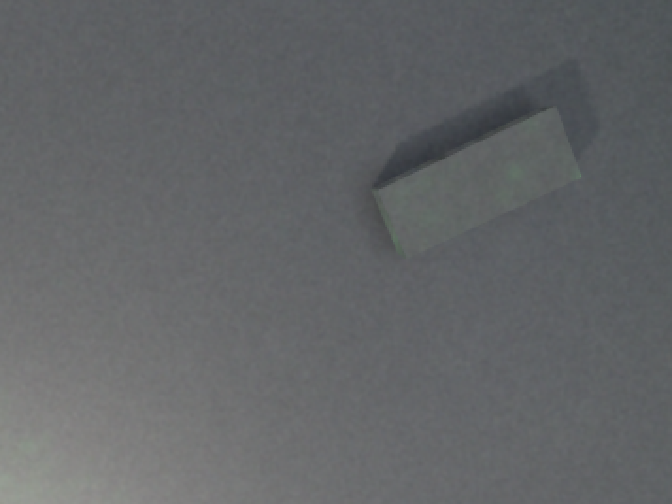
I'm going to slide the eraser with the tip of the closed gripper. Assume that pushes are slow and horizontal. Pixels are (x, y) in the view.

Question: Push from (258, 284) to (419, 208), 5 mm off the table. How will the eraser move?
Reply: It slides along with almost no turn.
